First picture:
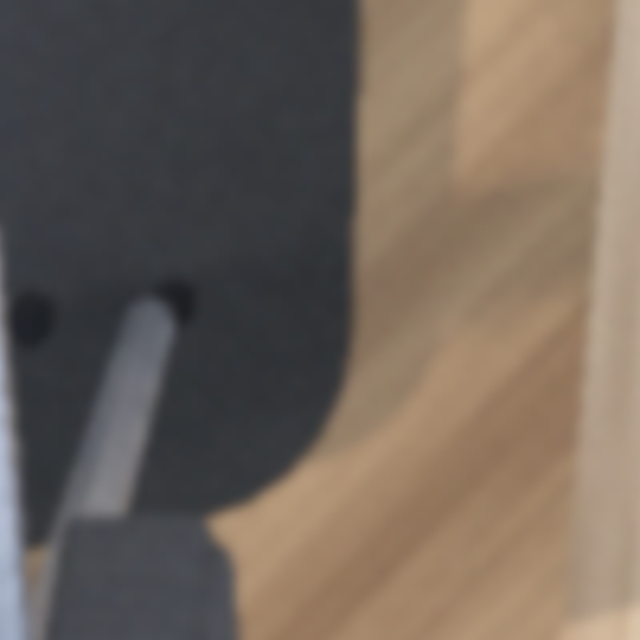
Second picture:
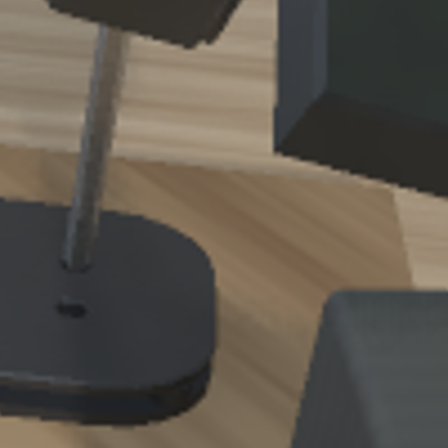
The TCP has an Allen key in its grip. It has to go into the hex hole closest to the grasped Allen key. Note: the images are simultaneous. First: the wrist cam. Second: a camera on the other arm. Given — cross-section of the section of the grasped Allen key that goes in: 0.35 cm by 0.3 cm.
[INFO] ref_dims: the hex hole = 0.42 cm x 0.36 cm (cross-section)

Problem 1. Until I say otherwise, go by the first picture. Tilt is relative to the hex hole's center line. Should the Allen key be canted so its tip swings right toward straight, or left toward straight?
Left

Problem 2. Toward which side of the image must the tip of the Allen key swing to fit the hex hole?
Left

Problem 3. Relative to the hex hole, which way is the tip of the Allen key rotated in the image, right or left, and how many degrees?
Right, 28.7 degrees

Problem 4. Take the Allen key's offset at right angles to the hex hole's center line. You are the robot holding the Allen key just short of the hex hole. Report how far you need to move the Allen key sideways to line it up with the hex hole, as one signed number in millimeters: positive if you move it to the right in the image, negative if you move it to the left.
+2.8 mm
